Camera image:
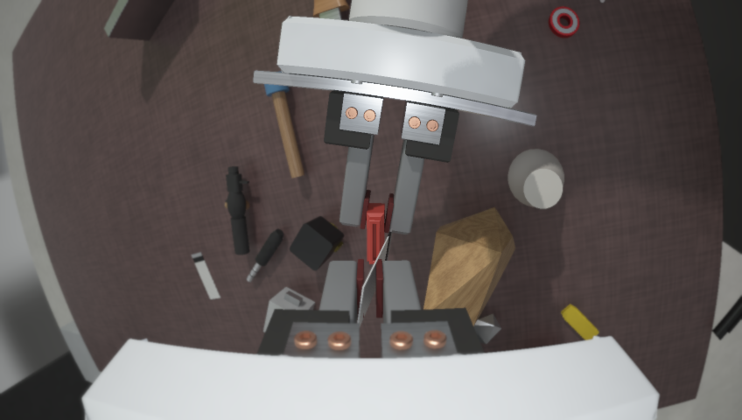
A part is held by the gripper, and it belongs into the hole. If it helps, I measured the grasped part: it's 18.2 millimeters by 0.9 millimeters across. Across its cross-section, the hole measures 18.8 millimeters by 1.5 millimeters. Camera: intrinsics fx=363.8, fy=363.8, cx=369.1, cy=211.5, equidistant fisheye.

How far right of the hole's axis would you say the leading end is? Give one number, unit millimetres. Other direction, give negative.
6.8
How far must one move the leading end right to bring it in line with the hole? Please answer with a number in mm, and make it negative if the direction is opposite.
-6.8
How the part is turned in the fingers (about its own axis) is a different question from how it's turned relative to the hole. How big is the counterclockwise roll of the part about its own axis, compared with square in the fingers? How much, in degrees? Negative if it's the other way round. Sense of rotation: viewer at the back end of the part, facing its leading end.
-8
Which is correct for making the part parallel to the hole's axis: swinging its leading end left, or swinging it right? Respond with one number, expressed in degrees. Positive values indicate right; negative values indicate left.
-9
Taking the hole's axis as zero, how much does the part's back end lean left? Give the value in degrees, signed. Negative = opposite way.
9
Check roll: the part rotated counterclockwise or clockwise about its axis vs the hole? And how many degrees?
Clockwise, 8°
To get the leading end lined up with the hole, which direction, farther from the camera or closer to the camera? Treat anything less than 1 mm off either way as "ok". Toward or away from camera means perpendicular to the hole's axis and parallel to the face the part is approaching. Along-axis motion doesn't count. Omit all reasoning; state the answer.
ok
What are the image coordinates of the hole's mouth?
[374, 243]
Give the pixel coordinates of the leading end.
[389, 246]
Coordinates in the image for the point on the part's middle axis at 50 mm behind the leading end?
[363, 301]
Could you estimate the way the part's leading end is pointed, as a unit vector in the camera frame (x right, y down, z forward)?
[0.22, -0.29, 0.93]
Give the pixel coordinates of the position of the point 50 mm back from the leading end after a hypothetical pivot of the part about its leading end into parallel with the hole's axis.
[386, 305]
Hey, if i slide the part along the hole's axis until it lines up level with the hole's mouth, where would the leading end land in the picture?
[389, 245]
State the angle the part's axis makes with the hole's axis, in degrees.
9°
